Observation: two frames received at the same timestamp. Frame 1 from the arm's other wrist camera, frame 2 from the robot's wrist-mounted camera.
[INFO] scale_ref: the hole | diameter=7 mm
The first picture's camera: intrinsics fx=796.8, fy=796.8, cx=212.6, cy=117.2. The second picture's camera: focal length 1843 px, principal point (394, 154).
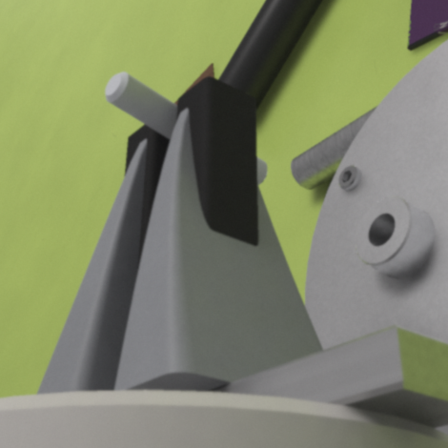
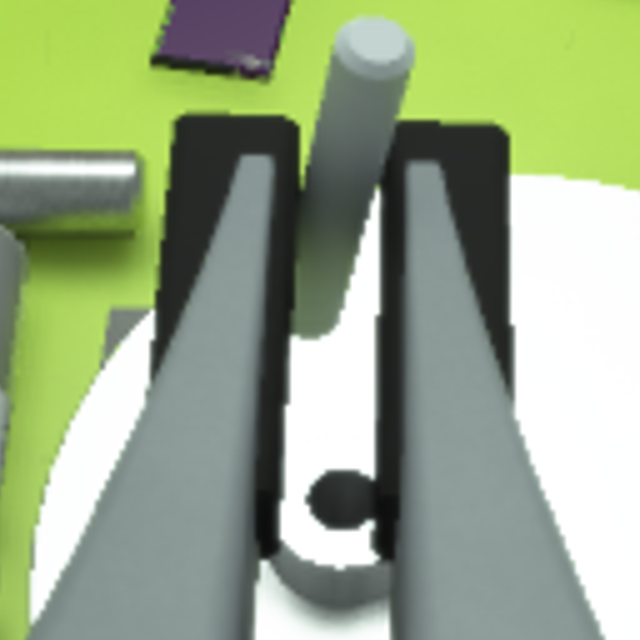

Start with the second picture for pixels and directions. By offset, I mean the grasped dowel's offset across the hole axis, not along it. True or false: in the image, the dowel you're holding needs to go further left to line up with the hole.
False
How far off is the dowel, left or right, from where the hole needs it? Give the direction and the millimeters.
3.6 mm left
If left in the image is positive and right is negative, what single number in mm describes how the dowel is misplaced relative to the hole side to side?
+3.6 mm
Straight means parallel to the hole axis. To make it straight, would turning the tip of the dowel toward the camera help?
Yes
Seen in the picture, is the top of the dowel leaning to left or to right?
right
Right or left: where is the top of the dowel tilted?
right
